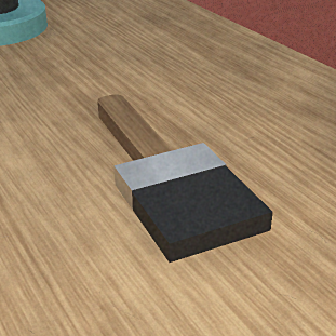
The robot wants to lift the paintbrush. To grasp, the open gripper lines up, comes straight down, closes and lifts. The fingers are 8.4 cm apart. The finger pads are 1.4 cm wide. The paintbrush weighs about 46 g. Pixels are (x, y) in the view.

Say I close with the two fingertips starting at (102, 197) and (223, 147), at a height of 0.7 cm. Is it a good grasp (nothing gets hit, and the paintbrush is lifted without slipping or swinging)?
Yes.
